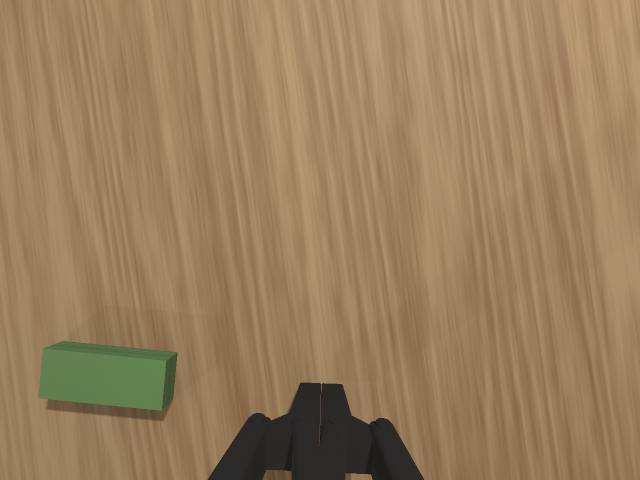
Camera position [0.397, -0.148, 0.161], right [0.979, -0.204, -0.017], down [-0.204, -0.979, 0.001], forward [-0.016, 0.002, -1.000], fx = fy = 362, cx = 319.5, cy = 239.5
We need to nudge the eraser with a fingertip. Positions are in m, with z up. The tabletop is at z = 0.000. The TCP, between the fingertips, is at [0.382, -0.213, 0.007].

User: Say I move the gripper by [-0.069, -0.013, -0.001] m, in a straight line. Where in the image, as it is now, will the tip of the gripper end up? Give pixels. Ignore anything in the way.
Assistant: [169, 457]

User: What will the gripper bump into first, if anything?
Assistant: Nothing
